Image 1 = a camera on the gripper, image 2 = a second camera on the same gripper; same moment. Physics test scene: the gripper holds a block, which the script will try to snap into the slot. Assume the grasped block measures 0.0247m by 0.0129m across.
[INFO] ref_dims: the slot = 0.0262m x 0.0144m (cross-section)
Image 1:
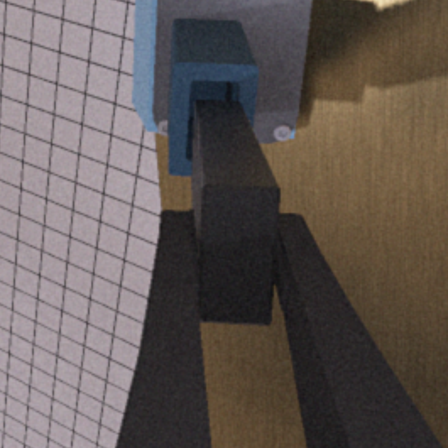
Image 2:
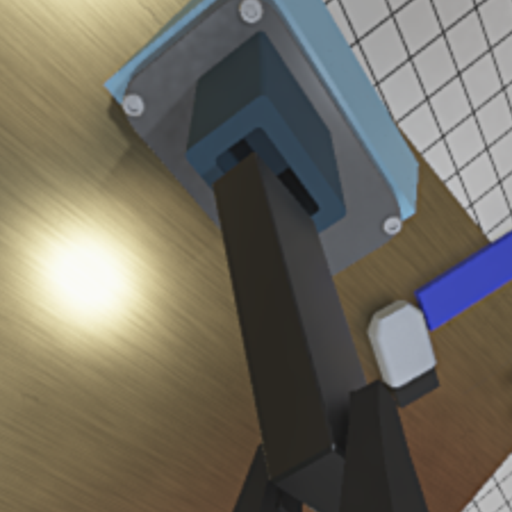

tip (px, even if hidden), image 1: (215, 142)
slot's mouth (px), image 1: (212, 122)
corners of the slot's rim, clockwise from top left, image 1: (190, 79), (240, 82), (232, 163), (185, 161)
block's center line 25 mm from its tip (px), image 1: (219, 164)
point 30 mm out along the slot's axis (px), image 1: (218, 165)
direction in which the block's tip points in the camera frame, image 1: [0.05, -0.19, 0.98]
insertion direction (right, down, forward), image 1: [0.03, -0.37, 0.93]
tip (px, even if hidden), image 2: (264, 202)
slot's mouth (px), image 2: (268, 185)
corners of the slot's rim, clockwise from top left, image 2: (212, 159), (260, 124), (321, 209), (276, 239)
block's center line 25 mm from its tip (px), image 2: (282, 268)
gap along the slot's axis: 11.5 mm
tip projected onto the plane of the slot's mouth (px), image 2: (264, 181)
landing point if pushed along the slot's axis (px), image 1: (213, 127)
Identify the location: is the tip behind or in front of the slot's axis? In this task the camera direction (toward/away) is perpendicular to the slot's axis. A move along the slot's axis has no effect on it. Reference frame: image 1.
behind
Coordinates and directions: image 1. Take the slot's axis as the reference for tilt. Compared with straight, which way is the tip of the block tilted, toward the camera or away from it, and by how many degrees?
Away from the camera, 11°
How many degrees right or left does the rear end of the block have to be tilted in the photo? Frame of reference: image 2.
8° left.
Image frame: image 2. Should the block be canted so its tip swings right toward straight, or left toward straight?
Right
